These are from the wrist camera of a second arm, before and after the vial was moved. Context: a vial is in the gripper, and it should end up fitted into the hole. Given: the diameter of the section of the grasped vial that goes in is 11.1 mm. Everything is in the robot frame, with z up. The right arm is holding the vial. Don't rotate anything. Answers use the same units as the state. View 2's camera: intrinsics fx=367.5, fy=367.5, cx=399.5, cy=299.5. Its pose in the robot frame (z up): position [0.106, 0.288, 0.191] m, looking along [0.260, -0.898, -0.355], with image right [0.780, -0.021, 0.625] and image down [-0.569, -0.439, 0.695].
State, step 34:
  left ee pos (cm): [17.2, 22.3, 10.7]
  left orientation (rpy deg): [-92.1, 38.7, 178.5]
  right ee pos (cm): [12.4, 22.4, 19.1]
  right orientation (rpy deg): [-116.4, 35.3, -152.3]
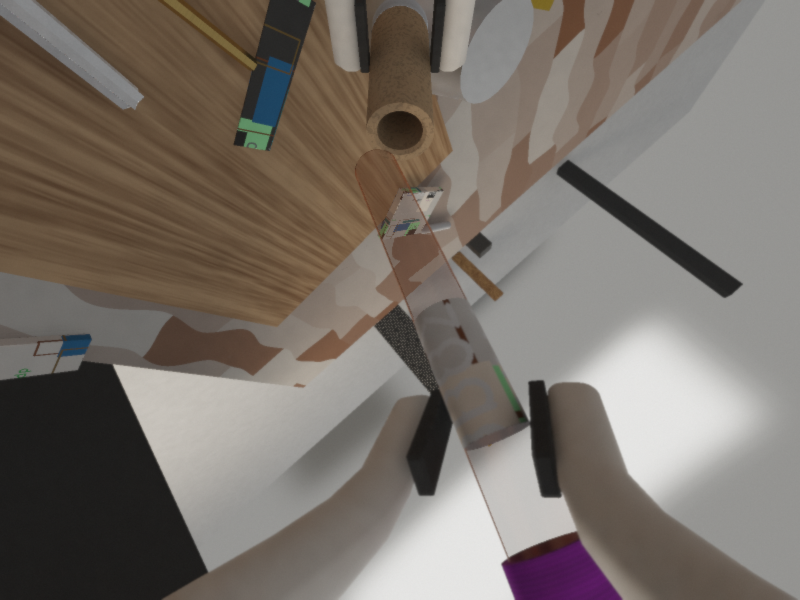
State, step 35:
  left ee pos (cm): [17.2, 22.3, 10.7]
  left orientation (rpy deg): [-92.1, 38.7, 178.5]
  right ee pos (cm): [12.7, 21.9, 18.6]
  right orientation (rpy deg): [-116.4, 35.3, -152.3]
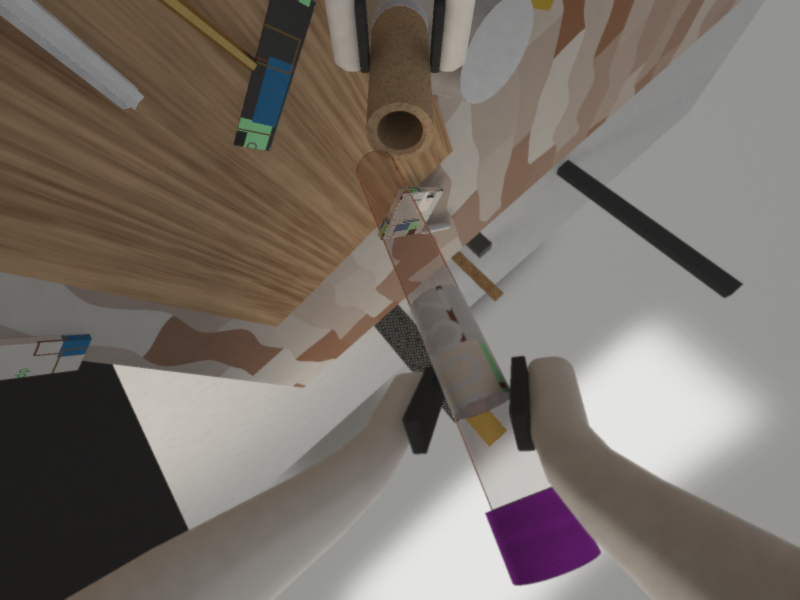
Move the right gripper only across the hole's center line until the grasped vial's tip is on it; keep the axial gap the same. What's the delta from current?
[0.5, 0.7, 0.4]
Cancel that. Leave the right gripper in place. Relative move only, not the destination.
[0.0, 0.0, 0.0]
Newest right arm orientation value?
[-116.4, 35.3, -152.3]
